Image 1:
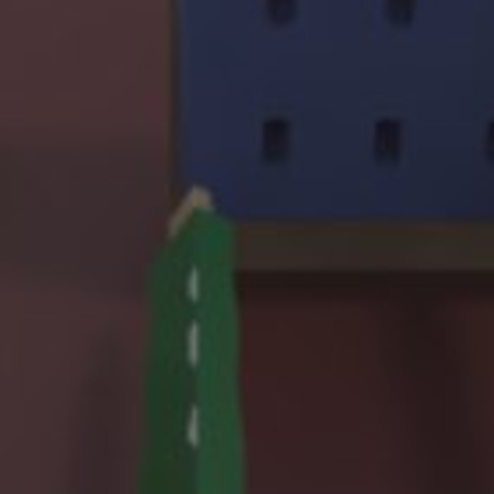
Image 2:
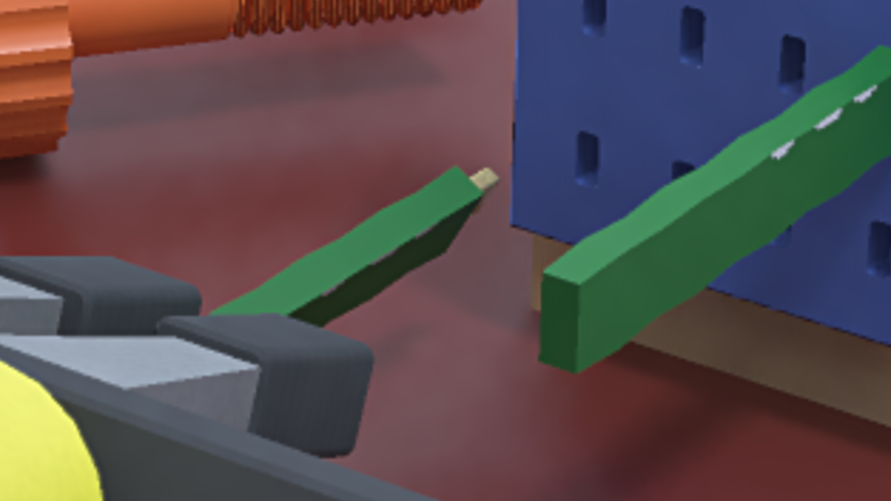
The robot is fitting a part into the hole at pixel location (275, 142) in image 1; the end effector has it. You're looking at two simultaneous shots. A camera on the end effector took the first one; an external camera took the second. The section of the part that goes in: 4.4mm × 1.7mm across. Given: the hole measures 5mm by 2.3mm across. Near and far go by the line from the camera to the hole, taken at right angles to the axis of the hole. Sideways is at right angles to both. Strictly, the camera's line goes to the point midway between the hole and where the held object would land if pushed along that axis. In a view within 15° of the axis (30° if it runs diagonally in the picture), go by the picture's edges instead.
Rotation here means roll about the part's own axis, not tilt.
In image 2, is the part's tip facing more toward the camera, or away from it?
Away
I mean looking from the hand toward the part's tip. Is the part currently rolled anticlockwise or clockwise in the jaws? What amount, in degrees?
30° clockwise
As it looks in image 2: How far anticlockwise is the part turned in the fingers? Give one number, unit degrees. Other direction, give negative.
-30
